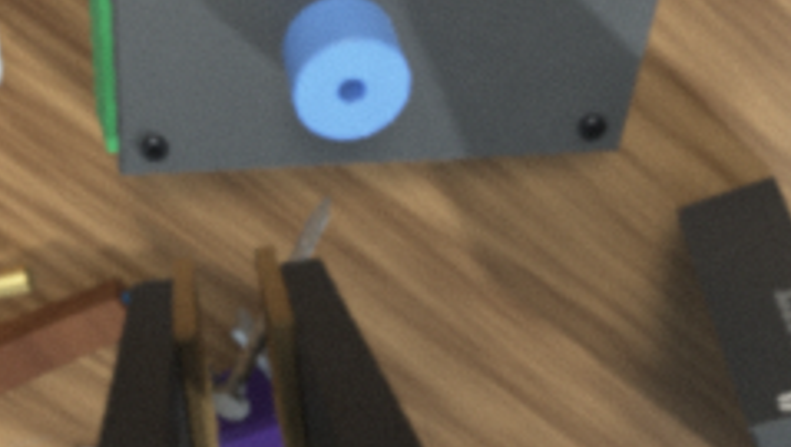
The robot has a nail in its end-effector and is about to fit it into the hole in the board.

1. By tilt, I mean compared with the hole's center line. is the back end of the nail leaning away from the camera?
yes

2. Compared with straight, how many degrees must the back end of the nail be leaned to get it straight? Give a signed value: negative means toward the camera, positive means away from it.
-5°

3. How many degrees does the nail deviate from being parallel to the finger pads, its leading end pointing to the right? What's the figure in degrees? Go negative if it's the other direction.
29

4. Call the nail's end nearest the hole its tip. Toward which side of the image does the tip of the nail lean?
Right

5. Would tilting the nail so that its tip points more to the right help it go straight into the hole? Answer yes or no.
no
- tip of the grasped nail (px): [329, 195]
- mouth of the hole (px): [351, 91]
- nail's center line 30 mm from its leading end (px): [231, 392]
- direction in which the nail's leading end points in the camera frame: [0.43, -0.77, 0.48]
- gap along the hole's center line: 22.4 mm
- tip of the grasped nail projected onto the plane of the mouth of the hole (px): [304, 95]
